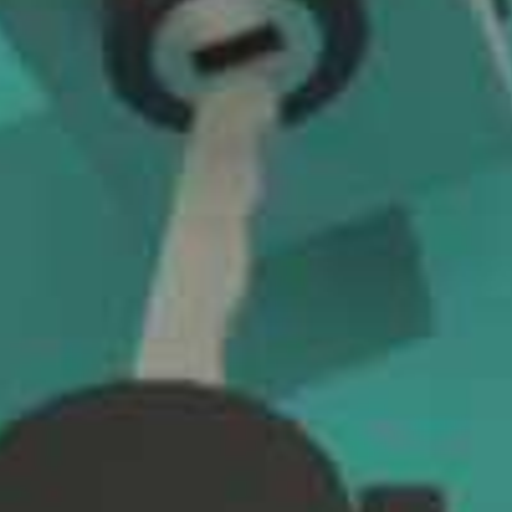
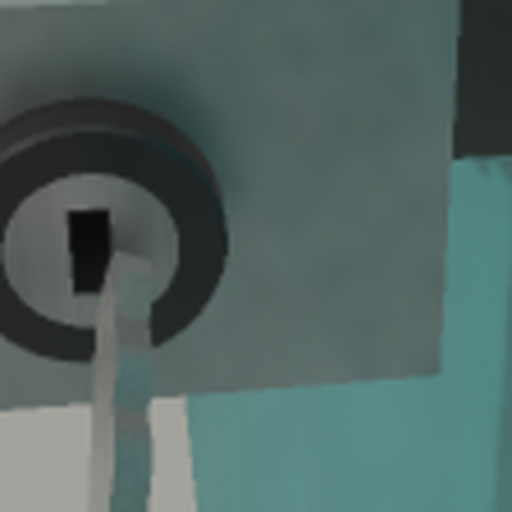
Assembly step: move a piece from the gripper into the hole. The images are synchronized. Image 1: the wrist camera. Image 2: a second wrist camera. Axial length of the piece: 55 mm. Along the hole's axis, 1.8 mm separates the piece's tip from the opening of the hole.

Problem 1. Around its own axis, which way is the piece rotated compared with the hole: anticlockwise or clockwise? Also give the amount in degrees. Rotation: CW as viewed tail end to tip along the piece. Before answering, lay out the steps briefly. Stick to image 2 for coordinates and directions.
Across its tip, its midline runs from (111, 260) to (145, 268)
Matched to the hole, that would run from (110, 264) to (146, 264)
So it's rolled about 21° clockwise
Answer: 21 degrees clockwise
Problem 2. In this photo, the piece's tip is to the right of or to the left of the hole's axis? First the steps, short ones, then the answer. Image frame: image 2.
Tip at (128, 264), hole at (91, 252)
Gap along the axis ≈ 1.8 mm
Pushed straight in, it lands at (126, 251)
Its miss has a component of 35.4 px to the right
Scale that way ≈ 14.1 px/mm
Offset = 35.4 / 14.1 = 2.5 mm
Answer: Right
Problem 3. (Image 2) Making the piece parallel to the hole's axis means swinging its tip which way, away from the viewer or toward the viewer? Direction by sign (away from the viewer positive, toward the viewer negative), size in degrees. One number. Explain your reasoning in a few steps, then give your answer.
If it were straight, the piece would be seen about 32° from end-on
It's seen about 46° from end-on
Its tail end leans 46 - 32 = 14° away from the viewer, so its tip points toward the viewer
Answer: 14
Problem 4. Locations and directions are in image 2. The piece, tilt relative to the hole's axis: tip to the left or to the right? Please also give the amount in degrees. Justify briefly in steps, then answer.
Tip at (128, 264)
20 mm back along its center line: (120, 490)
If it were straight, that would be at (152, 433)
The difference has a component of 38.4 px to the left
At about 15.58 px/mm, that's 38.4 / 15.58 = 2.5 mm
Its tail end leans asin(2.5 / 20) = 7° that way, so its tip points to the right
Answer: 7 degrees right
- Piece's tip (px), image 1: (250, 88)
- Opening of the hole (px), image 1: (237, 49)
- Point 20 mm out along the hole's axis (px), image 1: (270, 252)
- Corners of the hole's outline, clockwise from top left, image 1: (185, 52), (274, 19), (288, 46), (200, 78)
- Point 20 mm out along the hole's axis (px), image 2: (110, 418)
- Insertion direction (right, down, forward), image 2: [-0.13, -0.66, 0.74]
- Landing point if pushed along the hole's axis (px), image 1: (248, 71)
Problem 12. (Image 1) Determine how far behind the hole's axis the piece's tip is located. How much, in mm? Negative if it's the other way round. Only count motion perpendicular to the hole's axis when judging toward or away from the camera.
2.5
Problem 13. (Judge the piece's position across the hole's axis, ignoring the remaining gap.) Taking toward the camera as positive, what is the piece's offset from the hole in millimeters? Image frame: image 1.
-2.5 mm
